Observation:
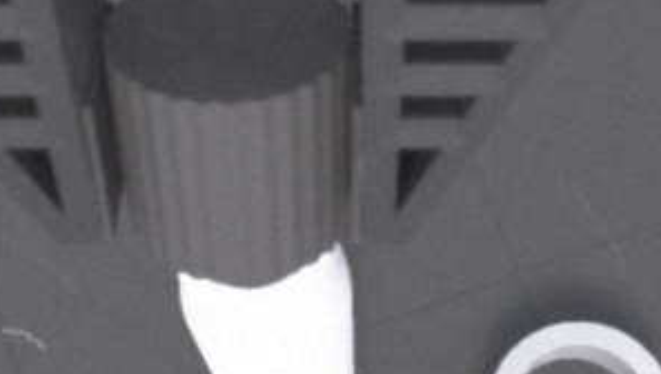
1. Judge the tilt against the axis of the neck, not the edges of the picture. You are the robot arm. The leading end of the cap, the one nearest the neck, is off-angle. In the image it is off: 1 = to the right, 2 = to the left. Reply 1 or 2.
2

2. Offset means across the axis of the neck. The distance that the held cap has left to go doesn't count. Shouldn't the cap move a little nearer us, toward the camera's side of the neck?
No

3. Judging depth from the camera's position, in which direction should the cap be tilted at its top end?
Toward the camera's position

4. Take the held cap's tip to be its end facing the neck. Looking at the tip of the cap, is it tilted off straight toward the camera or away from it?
Toward
